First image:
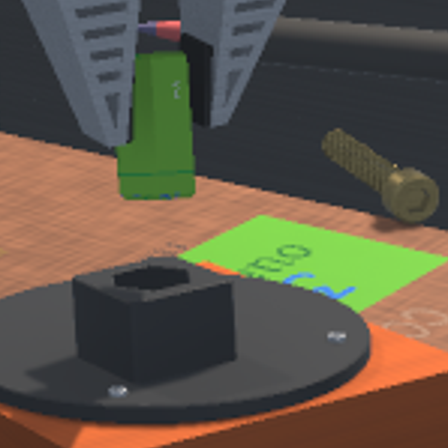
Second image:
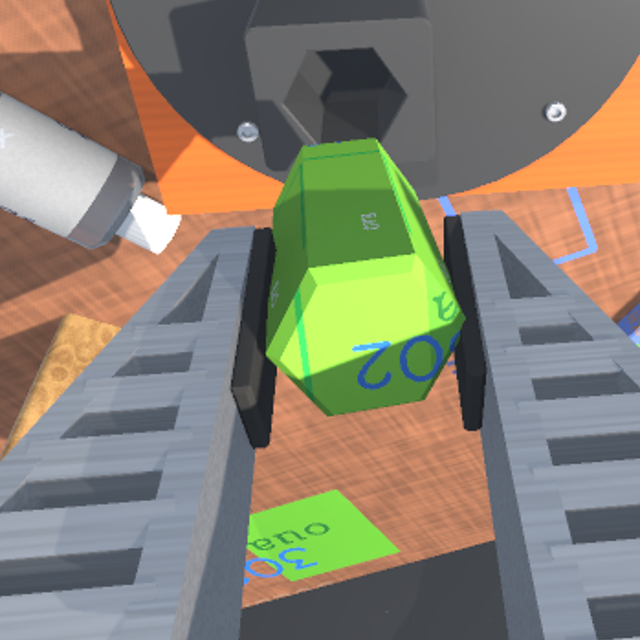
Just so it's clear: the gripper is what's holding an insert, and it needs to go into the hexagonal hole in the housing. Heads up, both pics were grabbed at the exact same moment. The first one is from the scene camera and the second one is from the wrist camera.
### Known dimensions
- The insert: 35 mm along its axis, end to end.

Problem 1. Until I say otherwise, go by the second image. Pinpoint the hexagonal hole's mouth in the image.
(344, 100)
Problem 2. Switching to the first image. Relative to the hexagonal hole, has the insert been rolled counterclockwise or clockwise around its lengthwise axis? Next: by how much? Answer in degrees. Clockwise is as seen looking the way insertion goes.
Clockwise, 0.3°
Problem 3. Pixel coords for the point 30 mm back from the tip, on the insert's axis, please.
(149, 74)
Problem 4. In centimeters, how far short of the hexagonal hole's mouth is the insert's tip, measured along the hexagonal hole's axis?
2.10 cm
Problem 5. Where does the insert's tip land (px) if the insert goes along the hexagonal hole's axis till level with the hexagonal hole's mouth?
(162, 282)
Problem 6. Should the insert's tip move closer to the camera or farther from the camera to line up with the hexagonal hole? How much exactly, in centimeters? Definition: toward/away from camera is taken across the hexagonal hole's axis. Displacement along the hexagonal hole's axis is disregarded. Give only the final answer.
Farther, 0.39 cm
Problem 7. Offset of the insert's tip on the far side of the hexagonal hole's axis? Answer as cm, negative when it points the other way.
-0.39
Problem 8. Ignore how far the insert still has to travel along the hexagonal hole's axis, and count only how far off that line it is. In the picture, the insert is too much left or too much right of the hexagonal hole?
Too much right
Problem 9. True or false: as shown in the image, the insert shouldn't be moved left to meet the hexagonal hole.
False
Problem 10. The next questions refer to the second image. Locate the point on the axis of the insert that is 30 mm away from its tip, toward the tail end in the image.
(365, 315)
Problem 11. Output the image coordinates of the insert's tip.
(344, 195)
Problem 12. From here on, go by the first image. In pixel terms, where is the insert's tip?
(157, 198)
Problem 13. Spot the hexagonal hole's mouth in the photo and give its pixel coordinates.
(151, 277)
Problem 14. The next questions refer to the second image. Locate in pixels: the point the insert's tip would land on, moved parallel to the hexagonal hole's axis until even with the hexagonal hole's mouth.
(347, 124)
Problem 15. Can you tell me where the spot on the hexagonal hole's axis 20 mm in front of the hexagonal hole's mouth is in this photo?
(341, 164)
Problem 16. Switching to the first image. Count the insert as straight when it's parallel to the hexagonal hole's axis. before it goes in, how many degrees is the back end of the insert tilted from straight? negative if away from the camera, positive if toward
-12.1°
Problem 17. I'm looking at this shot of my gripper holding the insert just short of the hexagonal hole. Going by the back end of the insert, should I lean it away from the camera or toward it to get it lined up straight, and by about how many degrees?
Toward the camera, 12.1°
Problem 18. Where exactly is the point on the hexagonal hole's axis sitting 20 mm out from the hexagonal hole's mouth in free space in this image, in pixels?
(146, 198)
